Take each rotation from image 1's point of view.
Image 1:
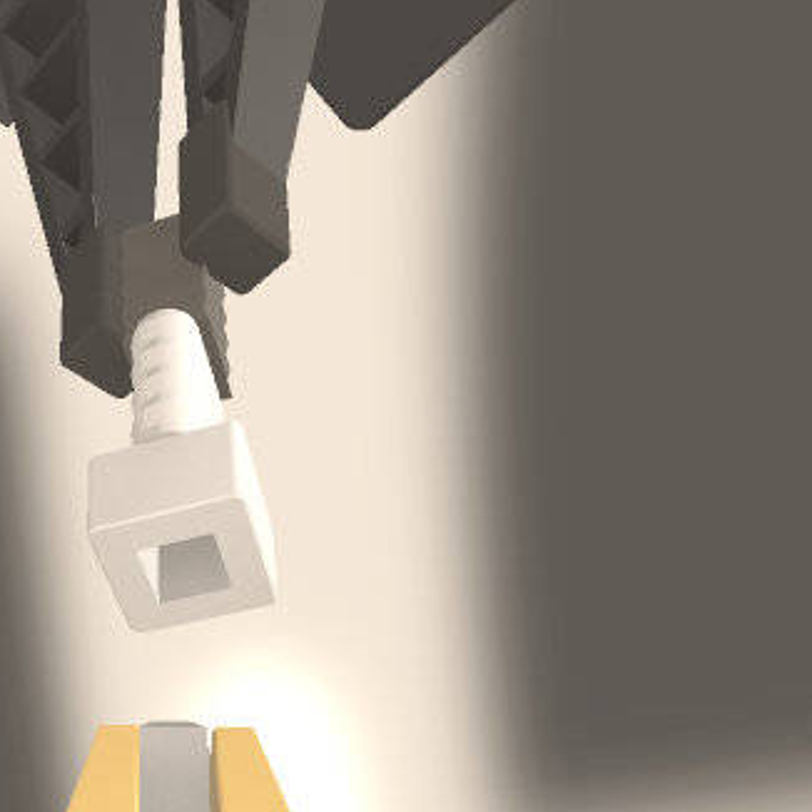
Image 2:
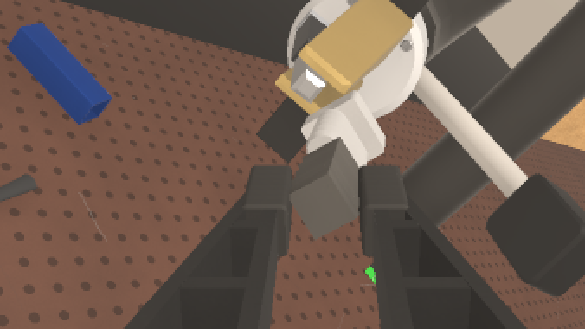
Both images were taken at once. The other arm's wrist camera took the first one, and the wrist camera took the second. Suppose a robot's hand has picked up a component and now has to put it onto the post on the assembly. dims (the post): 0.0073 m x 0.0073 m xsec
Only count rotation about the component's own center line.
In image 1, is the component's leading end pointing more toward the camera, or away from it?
Toward
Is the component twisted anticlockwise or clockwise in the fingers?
Clockwise
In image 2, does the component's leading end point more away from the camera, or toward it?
Away
